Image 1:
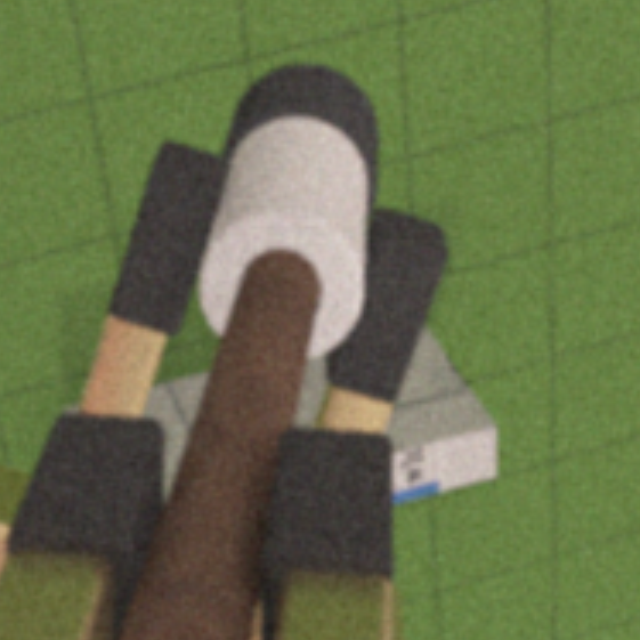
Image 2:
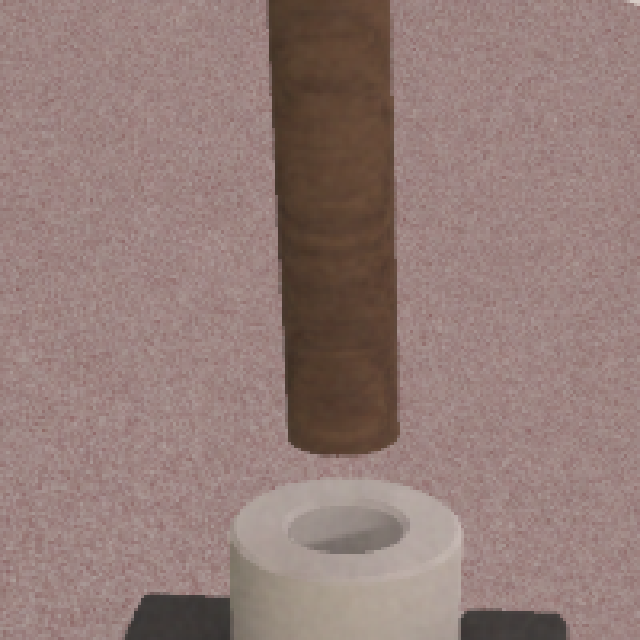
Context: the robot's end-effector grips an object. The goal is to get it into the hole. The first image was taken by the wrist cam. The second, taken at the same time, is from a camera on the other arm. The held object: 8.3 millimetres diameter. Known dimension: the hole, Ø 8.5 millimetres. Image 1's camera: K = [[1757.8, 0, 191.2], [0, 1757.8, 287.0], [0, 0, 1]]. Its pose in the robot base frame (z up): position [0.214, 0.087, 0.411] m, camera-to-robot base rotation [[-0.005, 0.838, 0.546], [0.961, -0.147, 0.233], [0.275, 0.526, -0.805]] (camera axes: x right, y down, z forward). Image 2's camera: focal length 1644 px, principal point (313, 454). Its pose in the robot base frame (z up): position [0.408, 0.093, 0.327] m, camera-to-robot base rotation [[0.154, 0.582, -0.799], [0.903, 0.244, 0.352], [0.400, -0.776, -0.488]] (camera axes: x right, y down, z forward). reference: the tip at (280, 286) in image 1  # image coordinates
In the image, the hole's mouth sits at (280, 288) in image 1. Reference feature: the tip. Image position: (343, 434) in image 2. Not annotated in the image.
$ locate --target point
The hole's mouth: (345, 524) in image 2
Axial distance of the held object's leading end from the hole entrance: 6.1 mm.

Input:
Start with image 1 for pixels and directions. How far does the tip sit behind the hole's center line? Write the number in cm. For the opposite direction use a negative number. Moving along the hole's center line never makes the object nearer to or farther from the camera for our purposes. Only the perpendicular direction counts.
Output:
-0.26
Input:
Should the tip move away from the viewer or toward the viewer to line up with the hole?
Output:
away
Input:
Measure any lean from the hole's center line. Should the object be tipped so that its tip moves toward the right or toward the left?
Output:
Its tip should move toward the left.
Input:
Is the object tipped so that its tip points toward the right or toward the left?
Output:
Its tip points toward the right.
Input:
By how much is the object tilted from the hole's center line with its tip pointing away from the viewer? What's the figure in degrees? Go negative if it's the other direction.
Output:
1
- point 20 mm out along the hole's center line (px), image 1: (268, 364)
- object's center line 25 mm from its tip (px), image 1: (255, 381)
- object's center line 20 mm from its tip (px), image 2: (334, 167)
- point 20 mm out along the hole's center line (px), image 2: (347, 264)
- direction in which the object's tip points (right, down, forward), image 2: [0.04, 0.92, 0.39]
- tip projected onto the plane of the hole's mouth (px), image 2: (343, 509)
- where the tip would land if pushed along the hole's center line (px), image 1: (283, 266)
